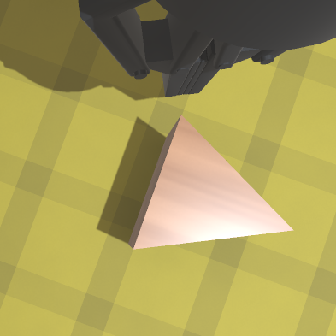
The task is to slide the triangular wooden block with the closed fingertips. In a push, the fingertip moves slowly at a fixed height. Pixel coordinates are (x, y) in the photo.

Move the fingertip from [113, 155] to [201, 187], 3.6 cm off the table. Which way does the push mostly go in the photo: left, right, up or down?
right

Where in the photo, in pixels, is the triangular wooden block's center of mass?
[191, 200]

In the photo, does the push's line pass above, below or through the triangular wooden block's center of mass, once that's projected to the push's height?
Above it

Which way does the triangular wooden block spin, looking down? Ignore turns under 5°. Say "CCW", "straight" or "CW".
CW
